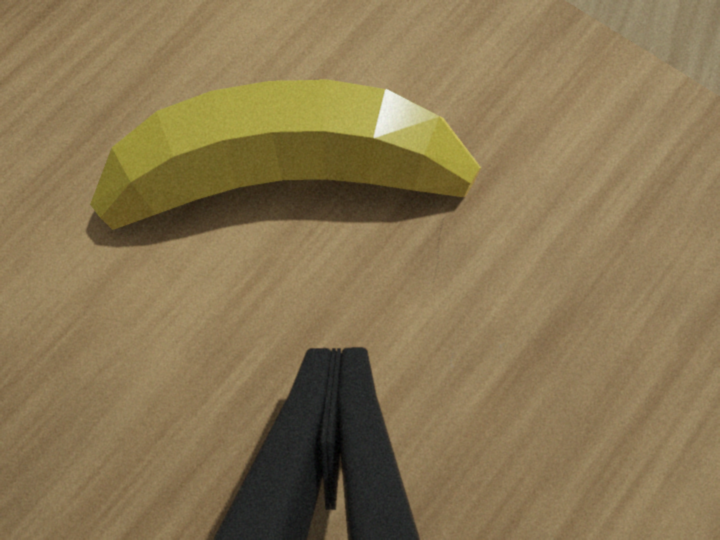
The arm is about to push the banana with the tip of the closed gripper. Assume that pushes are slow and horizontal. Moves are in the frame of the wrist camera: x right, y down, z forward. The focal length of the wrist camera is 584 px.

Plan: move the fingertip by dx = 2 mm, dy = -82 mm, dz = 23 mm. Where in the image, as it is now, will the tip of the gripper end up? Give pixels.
(348, 68)

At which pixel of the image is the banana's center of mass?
(280, 145)

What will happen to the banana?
It slides, and turns counterclockwise by about 45° (seen from above).
